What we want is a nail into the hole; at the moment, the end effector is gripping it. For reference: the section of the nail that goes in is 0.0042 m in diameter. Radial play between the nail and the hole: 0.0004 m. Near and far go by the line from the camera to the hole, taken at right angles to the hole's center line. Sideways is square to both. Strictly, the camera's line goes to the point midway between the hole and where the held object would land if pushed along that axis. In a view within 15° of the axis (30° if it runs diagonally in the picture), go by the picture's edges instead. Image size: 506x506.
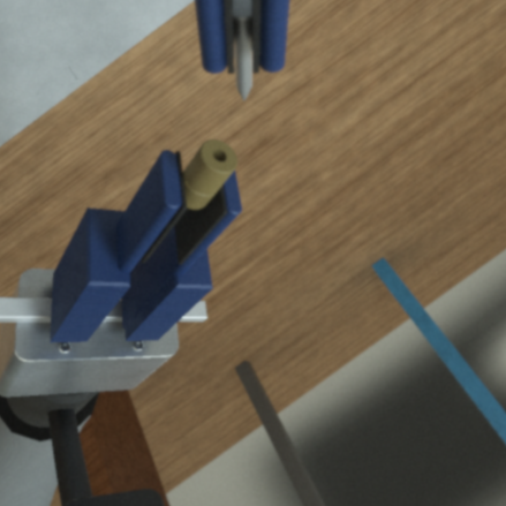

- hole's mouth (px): [219, 155]
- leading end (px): [244, 100]
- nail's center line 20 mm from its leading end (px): [243, 50]
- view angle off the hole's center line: 44°
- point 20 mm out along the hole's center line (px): [249, 116]
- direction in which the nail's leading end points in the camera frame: [0.02, 0.55, 0.84]
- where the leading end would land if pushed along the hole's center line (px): [204, 155]
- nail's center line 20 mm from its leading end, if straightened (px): [280, 49]

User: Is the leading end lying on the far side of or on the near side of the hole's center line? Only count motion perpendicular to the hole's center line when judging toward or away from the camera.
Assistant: near side

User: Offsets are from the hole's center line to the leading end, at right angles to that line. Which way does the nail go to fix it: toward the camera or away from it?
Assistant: Away from the camera, 3.9 mm.

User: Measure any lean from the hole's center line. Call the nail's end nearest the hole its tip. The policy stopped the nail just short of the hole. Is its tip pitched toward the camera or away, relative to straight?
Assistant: Its tip is pitched away from the camera.

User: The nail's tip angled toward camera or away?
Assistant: away
